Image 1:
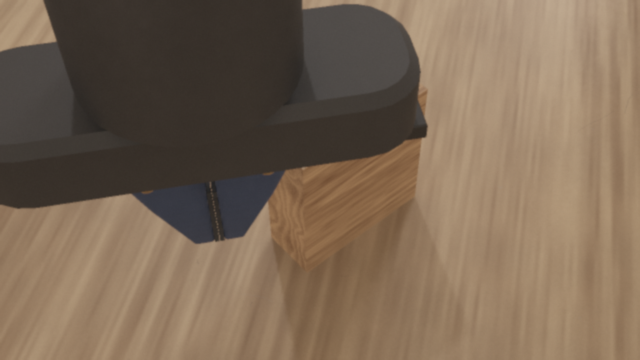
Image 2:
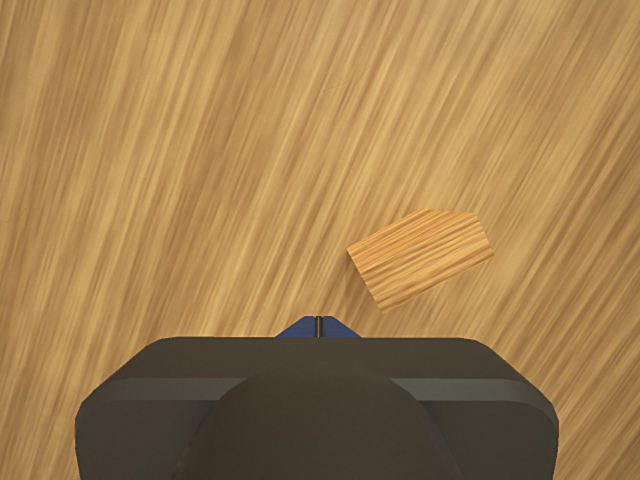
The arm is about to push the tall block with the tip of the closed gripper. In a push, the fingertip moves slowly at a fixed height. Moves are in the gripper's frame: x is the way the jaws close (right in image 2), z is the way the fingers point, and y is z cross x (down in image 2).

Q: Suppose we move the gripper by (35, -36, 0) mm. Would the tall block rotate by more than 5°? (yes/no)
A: yes
